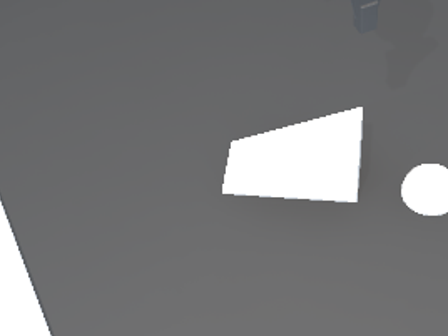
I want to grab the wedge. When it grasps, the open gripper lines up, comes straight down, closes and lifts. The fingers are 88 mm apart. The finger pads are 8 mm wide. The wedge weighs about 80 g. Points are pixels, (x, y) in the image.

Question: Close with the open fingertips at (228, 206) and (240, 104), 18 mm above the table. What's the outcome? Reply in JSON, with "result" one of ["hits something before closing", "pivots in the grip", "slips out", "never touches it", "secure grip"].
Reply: {"result": "never touches it"}
